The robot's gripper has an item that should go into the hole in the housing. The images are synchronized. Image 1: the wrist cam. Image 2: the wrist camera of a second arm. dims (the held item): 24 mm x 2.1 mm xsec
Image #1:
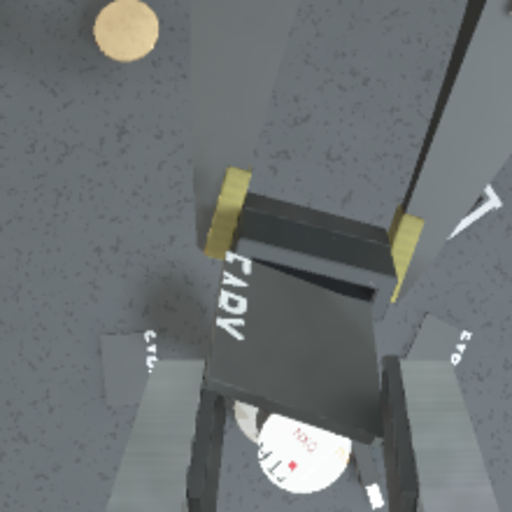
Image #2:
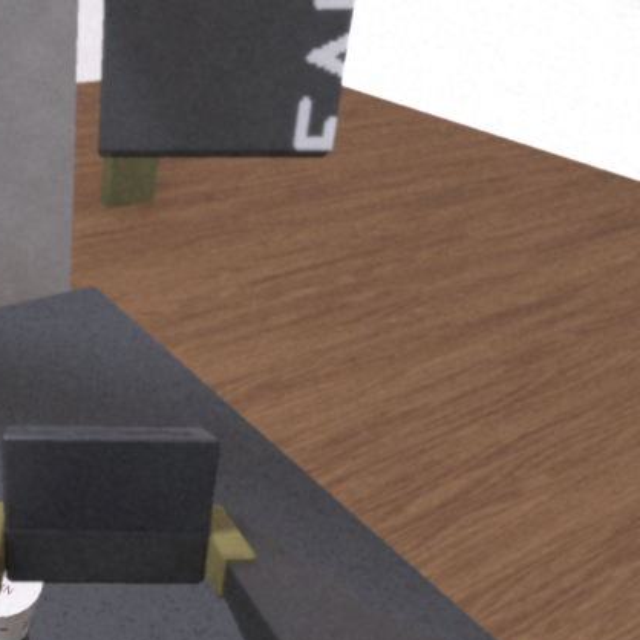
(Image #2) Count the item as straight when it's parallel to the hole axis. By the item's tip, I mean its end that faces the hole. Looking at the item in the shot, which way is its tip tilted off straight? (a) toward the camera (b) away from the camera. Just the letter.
a
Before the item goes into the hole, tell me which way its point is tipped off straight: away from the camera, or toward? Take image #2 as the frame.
Toward
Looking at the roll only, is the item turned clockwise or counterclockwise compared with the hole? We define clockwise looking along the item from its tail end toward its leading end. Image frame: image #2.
Clockwise
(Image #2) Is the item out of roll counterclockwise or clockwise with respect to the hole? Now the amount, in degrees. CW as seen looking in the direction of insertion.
7° clockwise
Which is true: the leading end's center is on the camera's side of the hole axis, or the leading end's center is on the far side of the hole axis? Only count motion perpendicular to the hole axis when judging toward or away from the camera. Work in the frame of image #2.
Camera's side
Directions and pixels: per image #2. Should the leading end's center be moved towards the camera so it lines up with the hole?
No
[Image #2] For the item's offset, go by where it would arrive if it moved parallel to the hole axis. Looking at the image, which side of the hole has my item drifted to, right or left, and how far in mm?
Right, 10.4 mm
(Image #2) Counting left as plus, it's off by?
-10.4 mm
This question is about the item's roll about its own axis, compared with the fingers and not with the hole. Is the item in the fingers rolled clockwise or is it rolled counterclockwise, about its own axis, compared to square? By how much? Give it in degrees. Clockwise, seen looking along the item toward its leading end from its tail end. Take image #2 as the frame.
24° clockwise
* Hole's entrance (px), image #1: (312,281)
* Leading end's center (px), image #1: (297,283)
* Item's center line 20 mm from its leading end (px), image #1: (296,359)
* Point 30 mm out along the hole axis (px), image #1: (317,369)
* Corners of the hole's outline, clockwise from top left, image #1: (252,259), (375,290), (370,303), (248,273)
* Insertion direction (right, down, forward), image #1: [-0.02, -0.53, 0.85]
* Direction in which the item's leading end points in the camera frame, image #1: [0.00, -0.55, 0.84]
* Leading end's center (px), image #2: (211,155)
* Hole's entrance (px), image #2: (109,431)
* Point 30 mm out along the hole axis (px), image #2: (118,206)
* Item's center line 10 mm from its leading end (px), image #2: (222,35)
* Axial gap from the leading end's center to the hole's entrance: 31.9 mm
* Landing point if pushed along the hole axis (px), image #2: (182,453)
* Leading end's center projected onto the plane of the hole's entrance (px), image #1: (295,200)
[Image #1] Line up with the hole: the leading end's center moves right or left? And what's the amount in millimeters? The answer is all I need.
2.6 mm right
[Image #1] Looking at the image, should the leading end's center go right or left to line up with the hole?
Right
